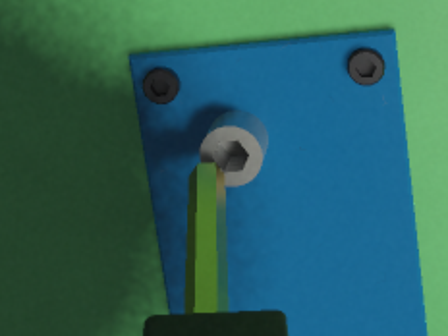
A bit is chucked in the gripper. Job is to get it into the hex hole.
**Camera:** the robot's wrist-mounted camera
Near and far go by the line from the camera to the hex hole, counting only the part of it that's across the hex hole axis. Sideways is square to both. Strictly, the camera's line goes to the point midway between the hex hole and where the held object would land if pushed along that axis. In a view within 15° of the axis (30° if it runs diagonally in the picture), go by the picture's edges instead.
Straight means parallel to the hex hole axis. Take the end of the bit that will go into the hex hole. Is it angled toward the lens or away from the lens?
Toward the lens

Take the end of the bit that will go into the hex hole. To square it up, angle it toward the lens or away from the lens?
Away from the lens

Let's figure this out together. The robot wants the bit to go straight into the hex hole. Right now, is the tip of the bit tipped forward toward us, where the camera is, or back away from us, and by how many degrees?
Forward toward us, 8 degrees.

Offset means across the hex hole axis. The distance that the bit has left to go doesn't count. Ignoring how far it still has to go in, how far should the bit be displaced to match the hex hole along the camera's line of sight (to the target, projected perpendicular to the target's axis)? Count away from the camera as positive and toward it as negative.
-3 mm

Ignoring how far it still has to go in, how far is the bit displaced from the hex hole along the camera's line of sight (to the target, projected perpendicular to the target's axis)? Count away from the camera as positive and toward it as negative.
+3 mm

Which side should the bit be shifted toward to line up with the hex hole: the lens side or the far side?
the lens side

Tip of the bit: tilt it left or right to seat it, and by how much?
Right by 14°

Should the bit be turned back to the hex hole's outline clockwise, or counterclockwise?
counterclockwise

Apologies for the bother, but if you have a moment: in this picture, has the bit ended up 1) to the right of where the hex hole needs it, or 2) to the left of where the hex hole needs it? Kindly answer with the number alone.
2

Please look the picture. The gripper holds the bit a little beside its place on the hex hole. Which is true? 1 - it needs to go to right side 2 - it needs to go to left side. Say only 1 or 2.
1

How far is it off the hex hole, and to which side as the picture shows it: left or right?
2 mm to the left
